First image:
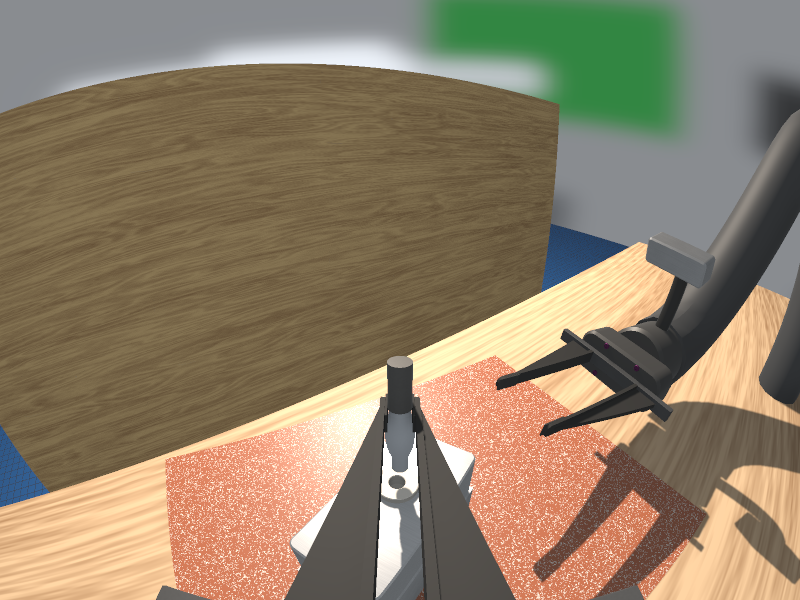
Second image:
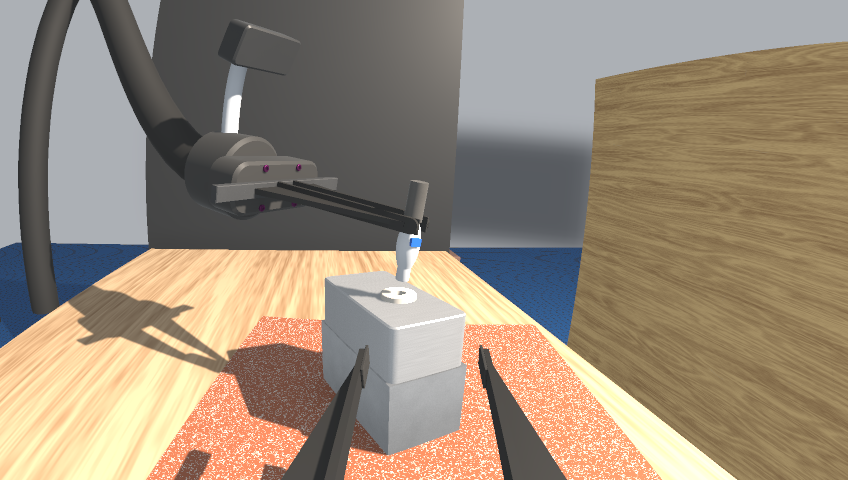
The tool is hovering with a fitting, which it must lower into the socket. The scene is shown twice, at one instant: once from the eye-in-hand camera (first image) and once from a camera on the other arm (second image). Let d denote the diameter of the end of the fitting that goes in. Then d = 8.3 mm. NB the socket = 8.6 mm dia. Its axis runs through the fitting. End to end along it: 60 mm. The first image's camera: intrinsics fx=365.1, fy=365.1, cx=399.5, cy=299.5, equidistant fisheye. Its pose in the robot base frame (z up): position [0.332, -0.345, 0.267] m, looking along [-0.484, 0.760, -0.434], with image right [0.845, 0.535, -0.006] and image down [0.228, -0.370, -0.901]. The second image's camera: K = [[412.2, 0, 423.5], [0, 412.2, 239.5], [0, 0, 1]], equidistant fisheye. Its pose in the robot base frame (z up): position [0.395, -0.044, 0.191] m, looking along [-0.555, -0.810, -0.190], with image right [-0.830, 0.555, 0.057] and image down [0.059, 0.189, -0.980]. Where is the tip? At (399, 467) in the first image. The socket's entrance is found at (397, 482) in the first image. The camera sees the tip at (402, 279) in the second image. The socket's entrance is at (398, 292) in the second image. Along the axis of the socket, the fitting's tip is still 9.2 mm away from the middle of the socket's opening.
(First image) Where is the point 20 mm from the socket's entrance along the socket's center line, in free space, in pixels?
(396, 458)
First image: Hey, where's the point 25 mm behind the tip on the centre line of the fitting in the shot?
(399, 428)
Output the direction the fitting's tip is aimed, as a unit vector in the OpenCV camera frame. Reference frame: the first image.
[0.00, 0.95, 0.31]
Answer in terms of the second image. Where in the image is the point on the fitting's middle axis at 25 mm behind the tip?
(409, 240)
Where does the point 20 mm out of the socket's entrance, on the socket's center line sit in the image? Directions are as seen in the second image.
(399, 261)
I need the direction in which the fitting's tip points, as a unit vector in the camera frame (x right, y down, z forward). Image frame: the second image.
[-0.18, 0.95, 0.25]
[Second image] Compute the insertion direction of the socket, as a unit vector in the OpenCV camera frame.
[-0.06, 0.98, 0.19]
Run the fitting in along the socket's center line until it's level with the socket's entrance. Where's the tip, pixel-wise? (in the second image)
(401, 293)
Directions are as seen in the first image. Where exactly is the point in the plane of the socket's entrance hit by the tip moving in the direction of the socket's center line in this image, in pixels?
(400, 477)
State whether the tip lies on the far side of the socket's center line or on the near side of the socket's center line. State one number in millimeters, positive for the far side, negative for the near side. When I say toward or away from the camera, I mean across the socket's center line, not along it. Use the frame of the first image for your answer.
2.7
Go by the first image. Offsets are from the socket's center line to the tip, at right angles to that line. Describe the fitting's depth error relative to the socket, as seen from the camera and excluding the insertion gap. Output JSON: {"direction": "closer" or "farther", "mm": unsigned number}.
{"direction": "farther", "mm": 2.7}
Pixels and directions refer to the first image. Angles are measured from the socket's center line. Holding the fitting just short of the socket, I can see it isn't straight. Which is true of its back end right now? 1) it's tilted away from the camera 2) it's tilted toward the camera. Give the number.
1
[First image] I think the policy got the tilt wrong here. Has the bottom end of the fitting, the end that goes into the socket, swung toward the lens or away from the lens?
toward
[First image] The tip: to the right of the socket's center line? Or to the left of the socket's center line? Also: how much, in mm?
1.6 mm right
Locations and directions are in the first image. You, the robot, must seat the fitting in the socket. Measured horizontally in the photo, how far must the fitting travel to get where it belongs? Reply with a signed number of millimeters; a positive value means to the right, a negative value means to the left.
-1.6 mm
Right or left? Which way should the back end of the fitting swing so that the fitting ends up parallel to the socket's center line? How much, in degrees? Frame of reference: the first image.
0°
